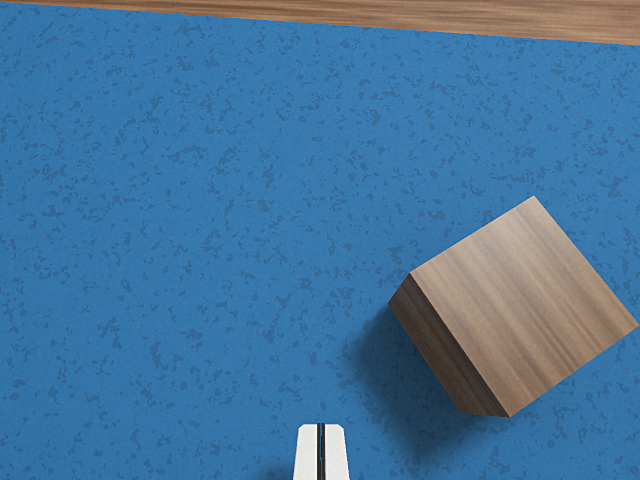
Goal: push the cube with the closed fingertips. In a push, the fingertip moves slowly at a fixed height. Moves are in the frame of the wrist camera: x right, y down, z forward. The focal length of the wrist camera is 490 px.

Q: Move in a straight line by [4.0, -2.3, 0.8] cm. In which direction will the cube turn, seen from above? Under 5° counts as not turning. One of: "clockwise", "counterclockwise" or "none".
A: none

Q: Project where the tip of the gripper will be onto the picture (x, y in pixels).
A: [463, 336]

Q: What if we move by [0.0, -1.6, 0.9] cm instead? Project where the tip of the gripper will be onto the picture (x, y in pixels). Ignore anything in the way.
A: [320, 361]

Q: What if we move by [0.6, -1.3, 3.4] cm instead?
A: [338, 351]

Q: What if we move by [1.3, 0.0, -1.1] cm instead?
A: [373, 448]

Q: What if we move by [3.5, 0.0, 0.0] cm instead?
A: [452, 431]
